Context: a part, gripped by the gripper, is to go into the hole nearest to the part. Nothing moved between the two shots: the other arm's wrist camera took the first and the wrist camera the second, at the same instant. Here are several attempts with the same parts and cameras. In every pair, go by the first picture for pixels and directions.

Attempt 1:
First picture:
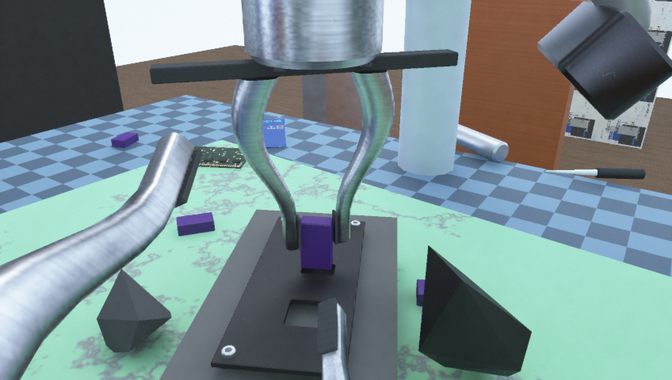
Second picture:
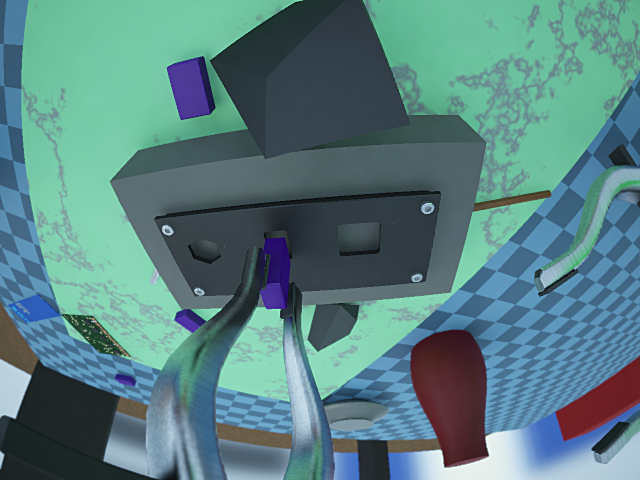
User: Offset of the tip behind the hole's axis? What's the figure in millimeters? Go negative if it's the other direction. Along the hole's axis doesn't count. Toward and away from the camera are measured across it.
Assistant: -0.1
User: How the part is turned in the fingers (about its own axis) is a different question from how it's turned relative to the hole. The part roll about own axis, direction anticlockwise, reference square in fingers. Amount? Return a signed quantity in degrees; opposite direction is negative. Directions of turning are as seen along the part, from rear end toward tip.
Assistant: -23
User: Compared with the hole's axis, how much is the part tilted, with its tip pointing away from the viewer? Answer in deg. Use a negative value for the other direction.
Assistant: 0
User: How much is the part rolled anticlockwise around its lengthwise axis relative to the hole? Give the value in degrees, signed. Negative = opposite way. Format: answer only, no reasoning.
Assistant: 0
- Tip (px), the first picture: [316, 264]
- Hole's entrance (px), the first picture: [318, 268]
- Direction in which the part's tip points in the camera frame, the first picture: [-0.01, 0.91, 0.42]

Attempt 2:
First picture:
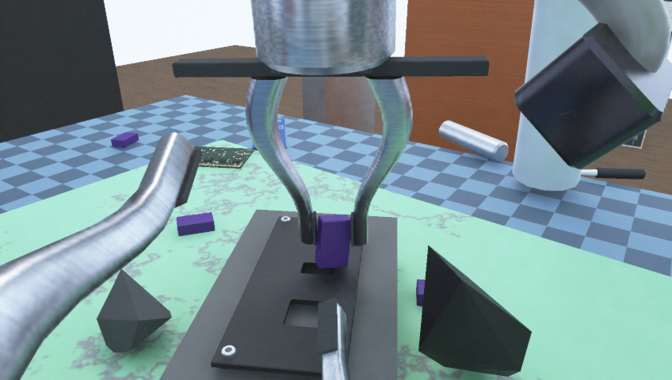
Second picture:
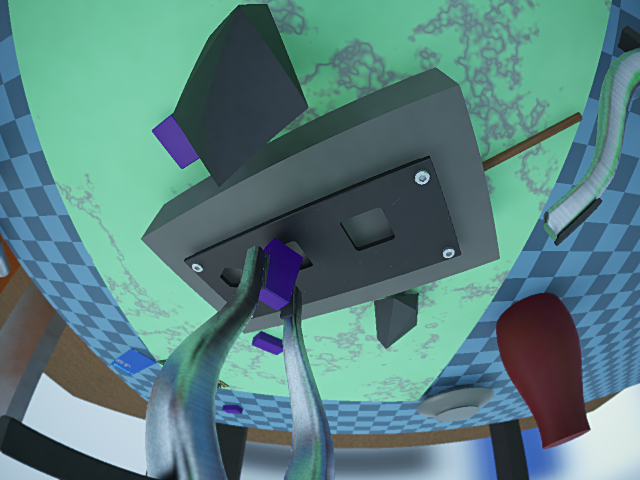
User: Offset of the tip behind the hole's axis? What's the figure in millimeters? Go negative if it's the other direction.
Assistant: 0.3
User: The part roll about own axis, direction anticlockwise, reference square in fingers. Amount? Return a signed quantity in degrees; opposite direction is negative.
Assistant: 24
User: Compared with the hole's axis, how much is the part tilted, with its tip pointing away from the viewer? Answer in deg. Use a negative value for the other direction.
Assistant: -5
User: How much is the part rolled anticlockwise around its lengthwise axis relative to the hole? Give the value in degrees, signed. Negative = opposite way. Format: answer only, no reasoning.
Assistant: 23
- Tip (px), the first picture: [331, 264]
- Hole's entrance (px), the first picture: [318, 268]
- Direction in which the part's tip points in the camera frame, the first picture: [-0.08, 0.94, 0.33]

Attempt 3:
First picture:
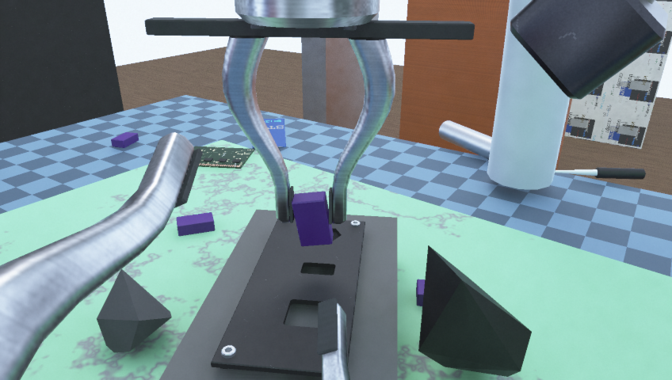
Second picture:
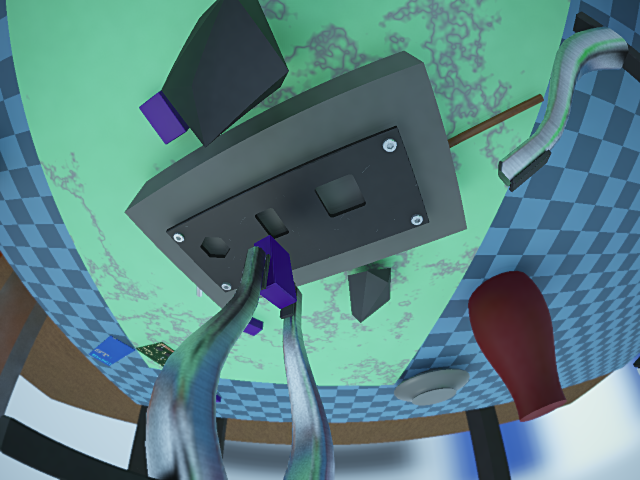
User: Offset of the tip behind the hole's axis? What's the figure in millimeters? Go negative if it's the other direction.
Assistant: -2.1
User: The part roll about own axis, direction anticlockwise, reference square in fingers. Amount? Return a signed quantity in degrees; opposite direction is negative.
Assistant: 0
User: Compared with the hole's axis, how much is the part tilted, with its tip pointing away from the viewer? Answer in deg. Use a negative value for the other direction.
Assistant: 6
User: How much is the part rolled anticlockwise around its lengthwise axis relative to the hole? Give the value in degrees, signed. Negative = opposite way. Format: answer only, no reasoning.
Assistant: 3
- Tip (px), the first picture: [317, 240]
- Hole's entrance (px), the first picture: [318, 268]
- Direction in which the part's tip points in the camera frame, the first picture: [0.14, 0.84, 0.52]
